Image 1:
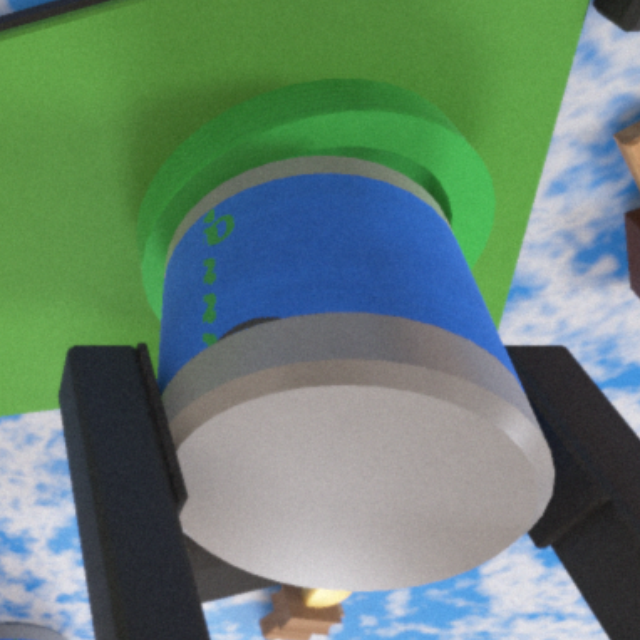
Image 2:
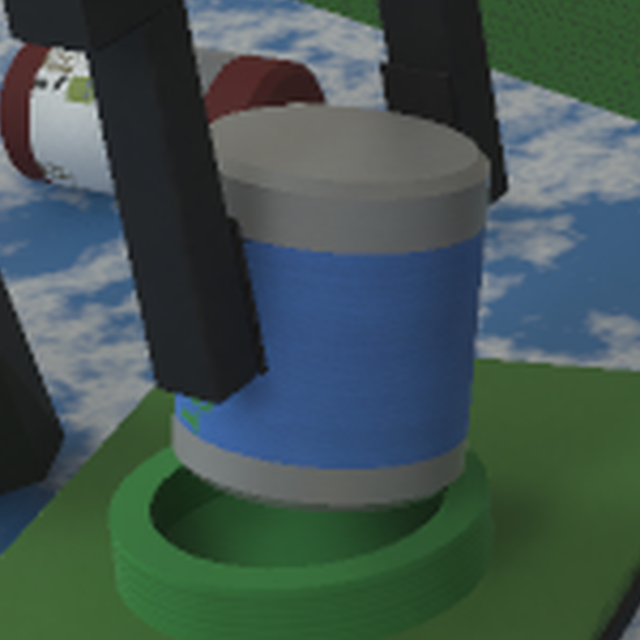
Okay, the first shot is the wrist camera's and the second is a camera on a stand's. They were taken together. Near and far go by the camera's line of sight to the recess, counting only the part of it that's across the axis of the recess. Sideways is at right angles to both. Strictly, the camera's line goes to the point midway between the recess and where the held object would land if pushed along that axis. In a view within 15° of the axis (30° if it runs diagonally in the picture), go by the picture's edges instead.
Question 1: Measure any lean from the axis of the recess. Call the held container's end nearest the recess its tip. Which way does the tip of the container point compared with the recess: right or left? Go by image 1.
Right
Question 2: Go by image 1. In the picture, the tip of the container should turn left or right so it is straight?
left
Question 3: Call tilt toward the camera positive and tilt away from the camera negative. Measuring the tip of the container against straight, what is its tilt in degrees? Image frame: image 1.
-9°
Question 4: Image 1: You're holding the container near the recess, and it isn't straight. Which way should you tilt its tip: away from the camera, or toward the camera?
toward
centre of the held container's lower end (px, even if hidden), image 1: [298, 264]
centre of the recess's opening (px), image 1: [307, 256]
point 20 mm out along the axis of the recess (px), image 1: [341, 336]
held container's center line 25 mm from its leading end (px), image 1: [313, 362]
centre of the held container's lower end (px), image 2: [317, 463]
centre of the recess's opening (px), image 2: [298, 496]
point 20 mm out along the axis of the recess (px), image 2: [285, 377]
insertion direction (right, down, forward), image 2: [0.10, 0.90, 0.43]
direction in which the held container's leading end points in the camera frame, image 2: [-0.07, 0.94, 0.33]
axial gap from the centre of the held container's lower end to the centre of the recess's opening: 4.5 mm
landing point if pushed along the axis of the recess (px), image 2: [320, 489]
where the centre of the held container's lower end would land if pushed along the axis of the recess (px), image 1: [291, 248]
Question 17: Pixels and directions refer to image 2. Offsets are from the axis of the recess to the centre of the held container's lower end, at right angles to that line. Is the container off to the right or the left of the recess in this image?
The right
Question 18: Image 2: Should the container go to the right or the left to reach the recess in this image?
The left
